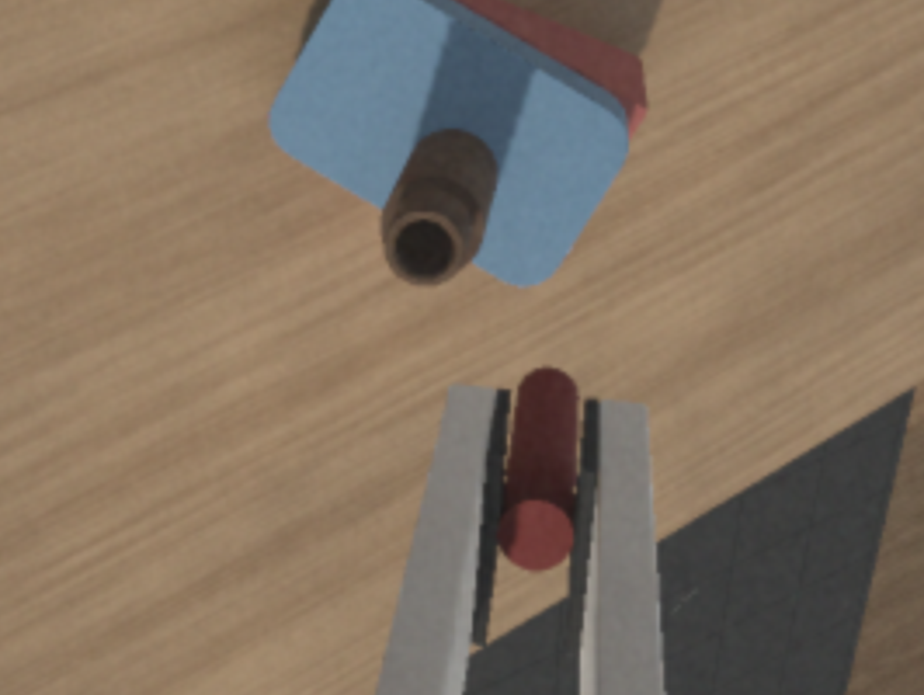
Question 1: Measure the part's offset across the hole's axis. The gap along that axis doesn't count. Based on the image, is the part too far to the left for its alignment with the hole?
No
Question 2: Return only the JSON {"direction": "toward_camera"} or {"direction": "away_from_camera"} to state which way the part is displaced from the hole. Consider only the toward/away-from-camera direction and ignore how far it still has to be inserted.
{"direction": "away_from_camera"}
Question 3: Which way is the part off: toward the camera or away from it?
Away from the camera, 9.6 mm.
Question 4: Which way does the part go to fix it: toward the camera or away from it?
Toward the camera, 9.6 mm.
